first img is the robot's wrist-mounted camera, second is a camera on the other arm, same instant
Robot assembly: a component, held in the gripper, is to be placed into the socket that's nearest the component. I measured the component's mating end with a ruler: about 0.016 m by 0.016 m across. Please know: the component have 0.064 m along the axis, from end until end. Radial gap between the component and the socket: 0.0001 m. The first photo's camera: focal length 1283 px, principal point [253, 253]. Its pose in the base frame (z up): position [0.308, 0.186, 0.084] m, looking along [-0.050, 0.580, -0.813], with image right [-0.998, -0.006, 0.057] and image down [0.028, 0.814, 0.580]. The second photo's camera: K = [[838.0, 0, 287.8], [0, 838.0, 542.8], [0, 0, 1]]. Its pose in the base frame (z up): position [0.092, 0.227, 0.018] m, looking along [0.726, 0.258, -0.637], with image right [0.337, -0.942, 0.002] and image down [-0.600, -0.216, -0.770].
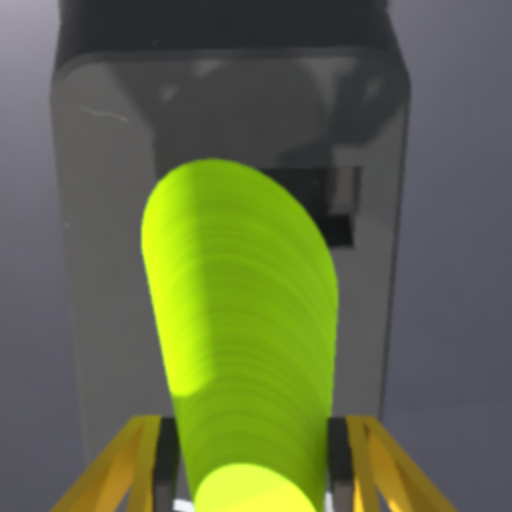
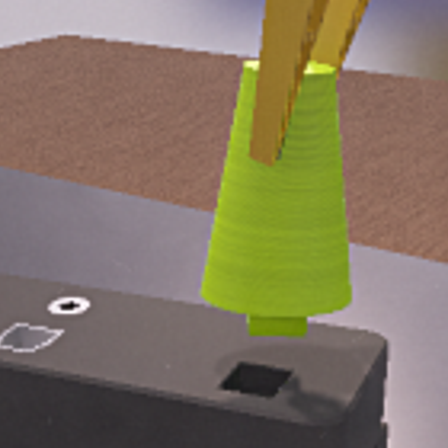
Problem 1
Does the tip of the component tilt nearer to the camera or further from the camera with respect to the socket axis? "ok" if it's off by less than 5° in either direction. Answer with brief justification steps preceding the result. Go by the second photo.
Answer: If it were straight, the component would be seen about 65° from end-on
It's seen about 65° from end-on
Its rear end leans 65 - 65 = 0°
Answer: ok
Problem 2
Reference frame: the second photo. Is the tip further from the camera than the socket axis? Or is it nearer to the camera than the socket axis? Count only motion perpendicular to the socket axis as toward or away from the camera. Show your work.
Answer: The second photo: tip at [275, 324], socket at [255, 379]
The first photo: tip at [240, 244], socket at [309, 209]
Let g be the gap along the axis, d the offset away from the second photo's camera, and s the offset to the right in the second photo
s ≈ 5.7 mm
In the second photo it looks 15.2 mm out along the axis: 0.88 g + 0.48 d - 0.01 s = 15.2
In the first photo it looks -11.9 mm across the axis (right is positive): -0.98 d - 0.2 s = -11.9
Solving: g = 11.3 mm, d = 11.0 mm
Answer: Further
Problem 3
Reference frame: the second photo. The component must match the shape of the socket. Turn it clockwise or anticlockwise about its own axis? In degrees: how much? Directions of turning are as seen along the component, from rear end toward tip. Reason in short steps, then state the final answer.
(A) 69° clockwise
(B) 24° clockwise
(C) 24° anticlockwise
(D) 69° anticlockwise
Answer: Across its tip, its midline runs from [248, 323] to [302, 324]
Matched to the socket, that would run from [250, 318] to [300, 329]
So it's rolled about 24° anticlockwise
Answer: B
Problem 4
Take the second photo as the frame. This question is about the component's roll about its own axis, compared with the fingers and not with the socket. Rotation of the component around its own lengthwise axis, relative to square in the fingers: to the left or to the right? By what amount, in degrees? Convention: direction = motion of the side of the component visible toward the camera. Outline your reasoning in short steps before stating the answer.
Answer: Across its tip, its midline runs from [248, 323] to [302, 324]
Square in the fingers, that would run from [250, 318] to [300, 329]
So it's rolled about 24° to the right
Answer: Right, 24°
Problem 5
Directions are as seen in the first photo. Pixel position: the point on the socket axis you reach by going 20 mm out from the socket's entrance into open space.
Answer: [321, 280]
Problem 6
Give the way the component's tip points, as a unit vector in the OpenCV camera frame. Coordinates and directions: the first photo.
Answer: [-0.04, -0.53, 0.85]
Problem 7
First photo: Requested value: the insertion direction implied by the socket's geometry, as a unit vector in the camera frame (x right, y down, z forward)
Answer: [-0.06, -0.58, 0.81]
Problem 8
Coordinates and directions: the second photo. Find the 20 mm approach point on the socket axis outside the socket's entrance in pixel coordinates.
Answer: [254, 311]
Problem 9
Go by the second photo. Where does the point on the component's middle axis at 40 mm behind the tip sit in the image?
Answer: [283, 175]
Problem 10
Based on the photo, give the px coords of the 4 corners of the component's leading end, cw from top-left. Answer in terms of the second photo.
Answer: [247, 311], [299, 313], [304, 337], [249, 335]
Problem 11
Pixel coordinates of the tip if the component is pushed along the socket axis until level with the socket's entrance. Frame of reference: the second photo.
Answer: [275, 360]
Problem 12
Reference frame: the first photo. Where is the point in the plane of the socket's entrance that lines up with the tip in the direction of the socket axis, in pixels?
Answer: [236, 205]
